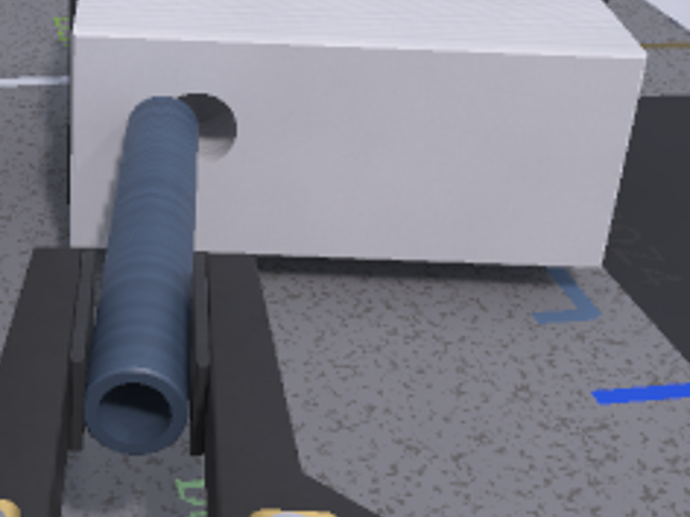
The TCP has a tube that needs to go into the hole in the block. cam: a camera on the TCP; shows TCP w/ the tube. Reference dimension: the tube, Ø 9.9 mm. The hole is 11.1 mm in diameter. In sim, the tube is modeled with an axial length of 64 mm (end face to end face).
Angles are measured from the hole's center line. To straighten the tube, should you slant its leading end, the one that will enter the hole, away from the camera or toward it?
toward

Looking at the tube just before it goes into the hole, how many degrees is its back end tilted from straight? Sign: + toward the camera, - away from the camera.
+2°

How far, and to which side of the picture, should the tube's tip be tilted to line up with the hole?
2° to the left

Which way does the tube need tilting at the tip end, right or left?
Left

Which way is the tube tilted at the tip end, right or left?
Right

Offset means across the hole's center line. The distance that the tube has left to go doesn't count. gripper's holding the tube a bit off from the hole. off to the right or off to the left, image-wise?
to the left

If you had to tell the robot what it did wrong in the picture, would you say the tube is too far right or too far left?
I'd say it's too far left.
